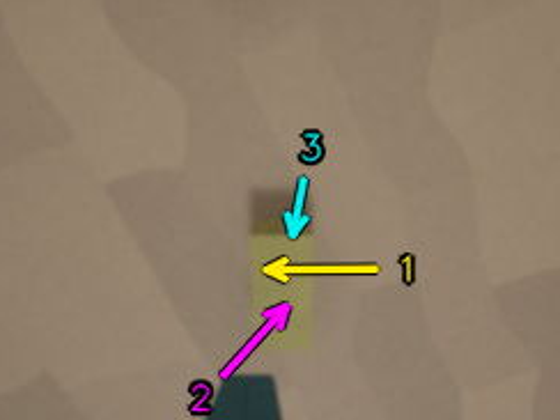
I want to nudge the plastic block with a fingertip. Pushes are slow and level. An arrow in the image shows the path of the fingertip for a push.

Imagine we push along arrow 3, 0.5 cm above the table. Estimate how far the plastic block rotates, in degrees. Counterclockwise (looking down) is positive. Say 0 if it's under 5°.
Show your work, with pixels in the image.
The push goes from (303, 179) to (292, 234).
In the image, it goes mostly down.
The center of mass is at (282, 286).
The push's line passes through the center of mass.
Pushing down, through the center of mass, slides it with almost no turn.
Answer: 0
